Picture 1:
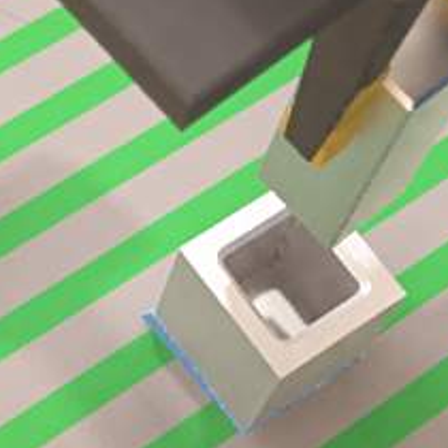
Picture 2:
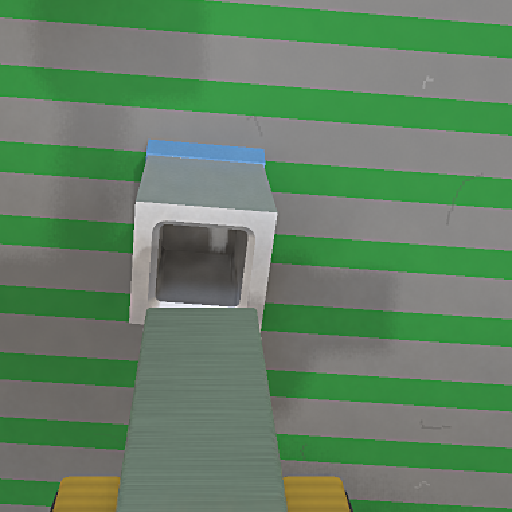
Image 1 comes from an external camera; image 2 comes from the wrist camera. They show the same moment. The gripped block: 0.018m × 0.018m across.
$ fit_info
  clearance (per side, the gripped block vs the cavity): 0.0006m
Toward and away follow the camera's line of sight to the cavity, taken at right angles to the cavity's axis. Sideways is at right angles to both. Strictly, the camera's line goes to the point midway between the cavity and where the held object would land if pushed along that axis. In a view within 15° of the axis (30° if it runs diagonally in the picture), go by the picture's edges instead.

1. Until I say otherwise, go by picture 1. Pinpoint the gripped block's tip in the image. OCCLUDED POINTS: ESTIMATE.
(328, 184)

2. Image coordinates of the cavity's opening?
(293, 271)

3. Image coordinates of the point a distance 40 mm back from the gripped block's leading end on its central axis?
(394, 63)

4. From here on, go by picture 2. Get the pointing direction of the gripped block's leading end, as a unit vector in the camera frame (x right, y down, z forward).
[0.00, -0.36, 0.93]

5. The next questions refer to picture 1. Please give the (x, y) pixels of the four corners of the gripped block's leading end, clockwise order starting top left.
(260, 176), (329, 124), (396, 192), (327, 247)

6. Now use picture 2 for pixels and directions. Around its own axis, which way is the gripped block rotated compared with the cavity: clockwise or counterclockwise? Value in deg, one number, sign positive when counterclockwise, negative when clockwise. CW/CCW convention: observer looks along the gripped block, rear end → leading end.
5

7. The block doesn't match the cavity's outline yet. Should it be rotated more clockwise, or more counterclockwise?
It should be rotated more clockwise.

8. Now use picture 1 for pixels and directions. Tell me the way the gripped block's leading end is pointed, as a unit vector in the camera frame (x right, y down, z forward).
[-0.10, 0.45, 0.89]

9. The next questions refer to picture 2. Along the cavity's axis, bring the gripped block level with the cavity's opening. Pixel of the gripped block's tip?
(201, 261)

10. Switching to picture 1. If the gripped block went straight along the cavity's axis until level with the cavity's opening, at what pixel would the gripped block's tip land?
(286, 262)

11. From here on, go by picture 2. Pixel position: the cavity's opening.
(200, 270)

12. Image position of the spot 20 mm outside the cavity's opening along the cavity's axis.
(200, 321)

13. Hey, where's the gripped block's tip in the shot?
(201, 350)

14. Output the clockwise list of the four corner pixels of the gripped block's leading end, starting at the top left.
(151, 309), (251, 309), (248, 390), (154, 390)

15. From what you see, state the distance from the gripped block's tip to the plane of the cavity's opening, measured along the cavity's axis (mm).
32 mm

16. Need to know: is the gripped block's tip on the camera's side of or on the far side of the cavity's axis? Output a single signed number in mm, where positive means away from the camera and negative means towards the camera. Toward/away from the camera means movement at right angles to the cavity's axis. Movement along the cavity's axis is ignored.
-2

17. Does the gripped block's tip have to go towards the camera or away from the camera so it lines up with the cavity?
Away
